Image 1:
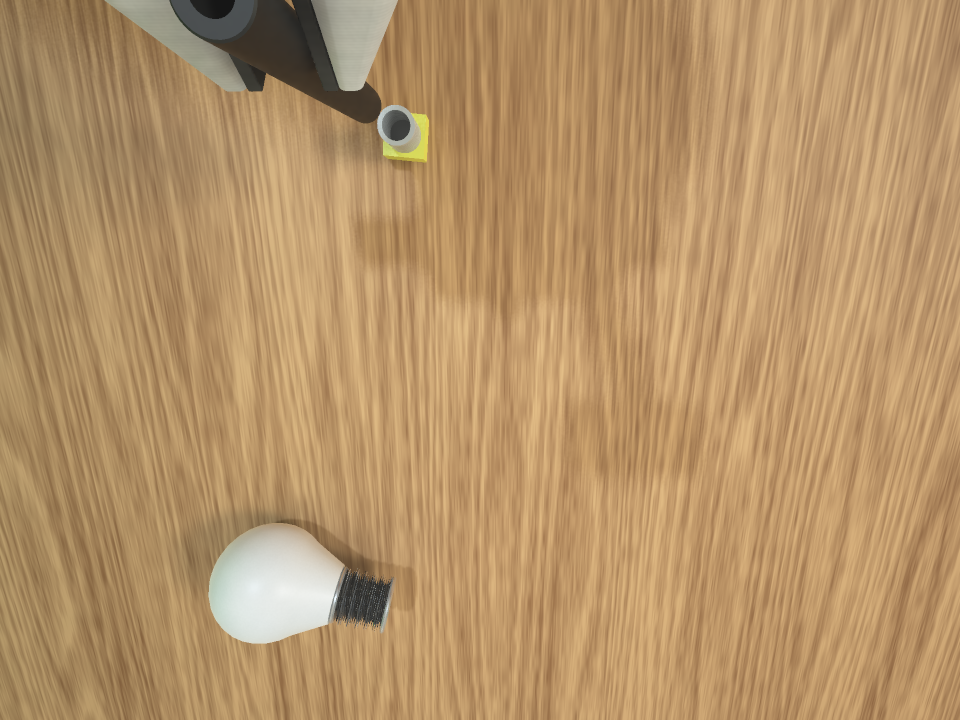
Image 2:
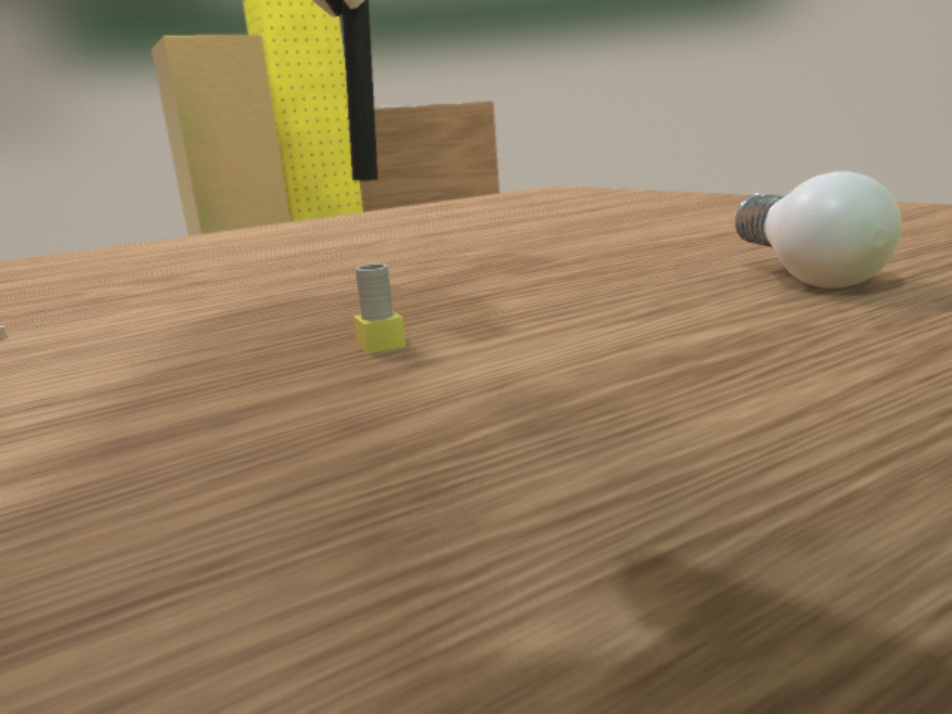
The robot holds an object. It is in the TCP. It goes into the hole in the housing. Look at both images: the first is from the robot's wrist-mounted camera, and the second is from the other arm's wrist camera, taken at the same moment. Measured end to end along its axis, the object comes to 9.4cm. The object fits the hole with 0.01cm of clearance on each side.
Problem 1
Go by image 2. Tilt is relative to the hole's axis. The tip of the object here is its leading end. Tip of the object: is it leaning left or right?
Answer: Left.
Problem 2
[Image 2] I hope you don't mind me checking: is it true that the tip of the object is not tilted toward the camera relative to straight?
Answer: No
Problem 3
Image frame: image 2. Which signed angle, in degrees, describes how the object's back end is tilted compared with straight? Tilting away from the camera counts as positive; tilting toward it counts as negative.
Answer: +3°
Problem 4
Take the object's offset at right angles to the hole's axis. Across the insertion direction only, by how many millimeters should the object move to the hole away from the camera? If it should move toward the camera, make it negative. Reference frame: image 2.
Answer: +3.5 mm
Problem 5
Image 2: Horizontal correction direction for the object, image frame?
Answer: left
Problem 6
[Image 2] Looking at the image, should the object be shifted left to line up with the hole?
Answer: Yes
